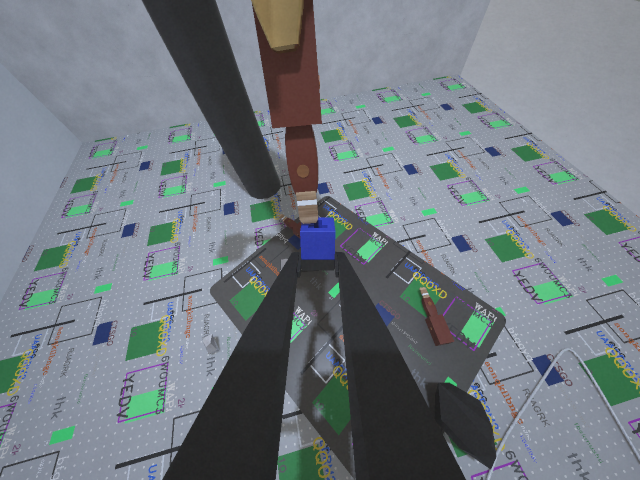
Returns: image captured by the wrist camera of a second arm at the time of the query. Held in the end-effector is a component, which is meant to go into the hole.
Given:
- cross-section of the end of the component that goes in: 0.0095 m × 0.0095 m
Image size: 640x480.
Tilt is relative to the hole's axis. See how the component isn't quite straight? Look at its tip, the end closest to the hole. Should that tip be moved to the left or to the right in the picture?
Left
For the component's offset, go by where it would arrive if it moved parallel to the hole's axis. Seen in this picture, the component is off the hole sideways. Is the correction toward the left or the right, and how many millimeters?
Toward the right, 4 mm
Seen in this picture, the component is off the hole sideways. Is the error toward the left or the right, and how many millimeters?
Toward the left, 4 mm
